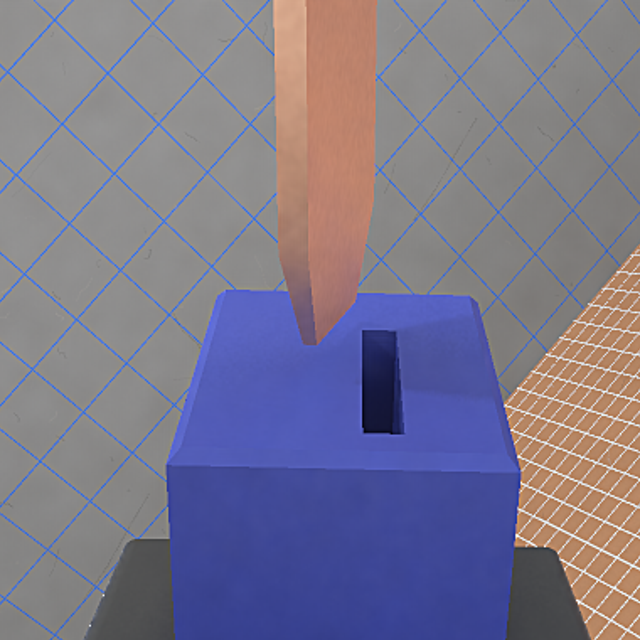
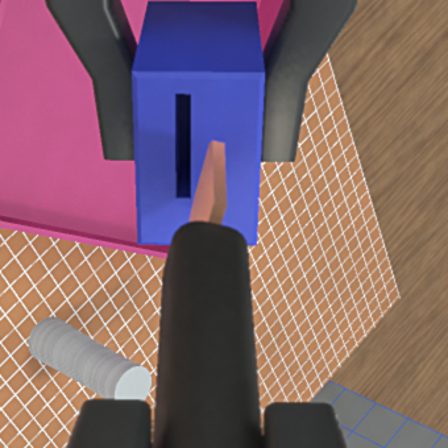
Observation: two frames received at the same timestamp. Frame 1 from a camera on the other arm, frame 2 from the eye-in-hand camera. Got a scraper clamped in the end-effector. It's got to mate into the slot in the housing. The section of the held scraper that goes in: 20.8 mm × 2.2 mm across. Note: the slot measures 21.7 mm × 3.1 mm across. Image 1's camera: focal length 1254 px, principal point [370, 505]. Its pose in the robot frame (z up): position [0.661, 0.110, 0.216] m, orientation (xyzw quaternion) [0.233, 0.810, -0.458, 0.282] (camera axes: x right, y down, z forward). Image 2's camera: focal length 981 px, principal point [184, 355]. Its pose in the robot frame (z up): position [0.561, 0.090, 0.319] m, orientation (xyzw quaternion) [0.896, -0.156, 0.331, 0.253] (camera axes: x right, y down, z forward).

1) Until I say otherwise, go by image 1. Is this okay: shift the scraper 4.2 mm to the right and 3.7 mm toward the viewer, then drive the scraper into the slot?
Not yet. Tilt the scraper's tail end 3° toward the viewer, pivoting on its tip. Roll it 14° anticlockwise, as seen from its tail end. Then make that move, and guide it straight in.
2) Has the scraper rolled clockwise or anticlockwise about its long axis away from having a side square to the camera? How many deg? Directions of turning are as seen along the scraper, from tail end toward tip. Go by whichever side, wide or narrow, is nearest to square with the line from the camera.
15° clockwise
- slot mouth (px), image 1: [381, 377]
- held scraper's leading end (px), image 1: [330, 321]
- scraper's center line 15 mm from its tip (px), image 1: [330, 133]
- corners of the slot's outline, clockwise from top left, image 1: [361, 329], [396, 330], [404, 434], [362, 433]
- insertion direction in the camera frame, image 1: [-0.03, 0.88, 0.47]
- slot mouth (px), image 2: [183, 147]
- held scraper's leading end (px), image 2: [204, 172]
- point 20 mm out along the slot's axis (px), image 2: [179, 190]
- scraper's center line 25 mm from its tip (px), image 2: [204, 236]
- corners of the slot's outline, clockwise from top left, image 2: [175, 93], [191, 93], [190, 198], [175, 198]
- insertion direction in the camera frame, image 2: [0.03, -0.56, 0.83]
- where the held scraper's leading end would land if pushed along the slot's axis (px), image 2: [204, 166]
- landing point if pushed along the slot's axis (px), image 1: [330, 358]
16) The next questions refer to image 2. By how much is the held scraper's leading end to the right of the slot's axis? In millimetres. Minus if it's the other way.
4.4
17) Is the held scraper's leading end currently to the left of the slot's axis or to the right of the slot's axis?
right
